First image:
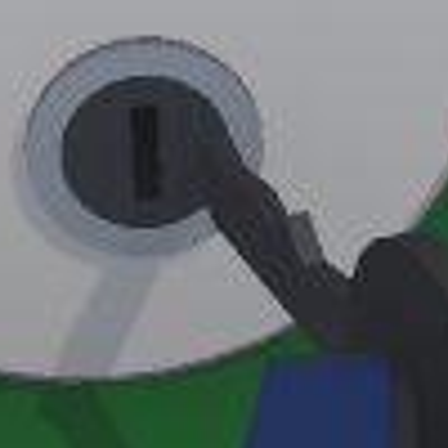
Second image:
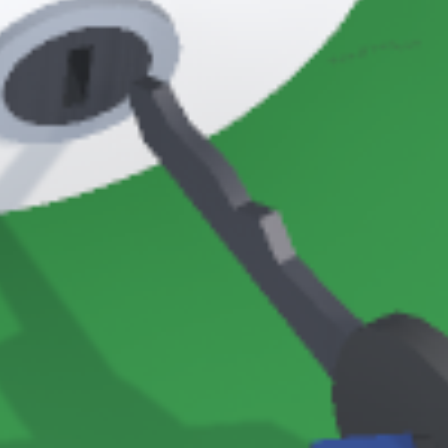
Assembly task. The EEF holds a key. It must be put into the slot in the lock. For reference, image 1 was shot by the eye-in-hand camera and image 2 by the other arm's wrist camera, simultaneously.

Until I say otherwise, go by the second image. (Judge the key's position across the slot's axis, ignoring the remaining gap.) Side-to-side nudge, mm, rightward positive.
-5.0 mm

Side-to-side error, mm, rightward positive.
5.0 mm

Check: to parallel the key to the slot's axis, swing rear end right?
No
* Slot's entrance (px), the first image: (146, 153)
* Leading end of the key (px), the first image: (207, 159)
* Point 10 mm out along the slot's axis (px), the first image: (152, 206)
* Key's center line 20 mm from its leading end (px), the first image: (297, 261)
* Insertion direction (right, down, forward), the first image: [-0.15, -0.41, 0.90]
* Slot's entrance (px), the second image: (77, 77)
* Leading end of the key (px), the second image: (138, 87)
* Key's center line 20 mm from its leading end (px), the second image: (262, 242)
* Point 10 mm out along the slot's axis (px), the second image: (108, 161)
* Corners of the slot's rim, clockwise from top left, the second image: (68, 49), (93, 44), (85, 103), (62, 108)
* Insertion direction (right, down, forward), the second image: [-0.24, -0.79, 0.56]
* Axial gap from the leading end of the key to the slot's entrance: 2.9 mm
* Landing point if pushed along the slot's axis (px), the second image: (129, 64)
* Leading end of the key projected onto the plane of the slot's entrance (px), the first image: (205, 144)
